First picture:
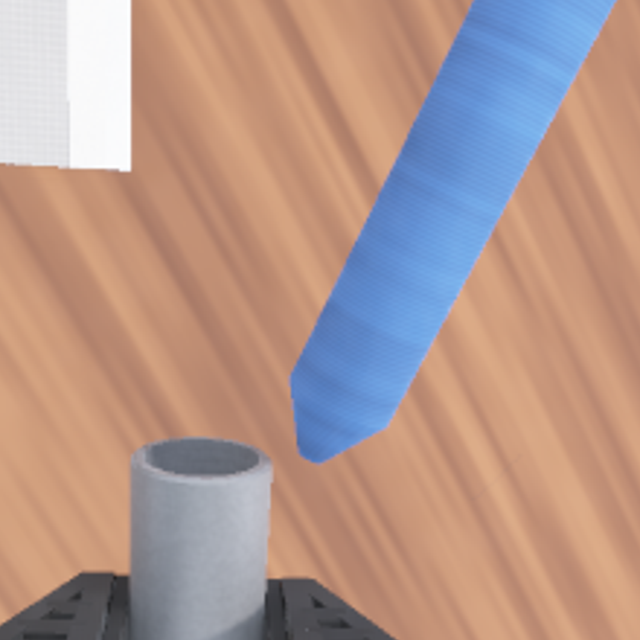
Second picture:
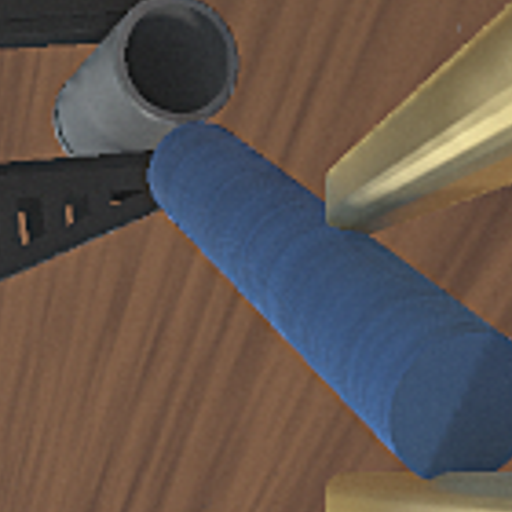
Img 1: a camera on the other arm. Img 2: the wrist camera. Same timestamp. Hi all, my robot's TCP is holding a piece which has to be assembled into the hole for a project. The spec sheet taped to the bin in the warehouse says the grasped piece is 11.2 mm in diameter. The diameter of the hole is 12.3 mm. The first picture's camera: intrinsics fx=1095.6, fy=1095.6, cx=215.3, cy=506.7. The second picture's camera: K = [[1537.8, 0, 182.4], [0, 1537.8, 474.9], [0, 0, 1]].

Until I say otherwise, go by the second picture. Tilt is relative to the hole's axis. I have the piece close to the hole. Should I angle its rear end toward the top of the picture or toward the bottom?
Top

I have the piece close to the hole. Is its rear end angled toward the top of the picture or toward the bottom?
Bottom

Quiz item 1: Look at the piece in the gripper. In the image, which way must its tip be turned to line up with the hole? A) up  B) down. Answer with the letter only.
B

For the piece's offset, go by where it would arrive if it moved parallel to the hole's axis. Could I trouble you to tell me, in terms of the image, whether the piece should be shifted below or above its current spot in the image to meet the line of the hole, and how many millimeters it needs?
Above, 11.4 mm
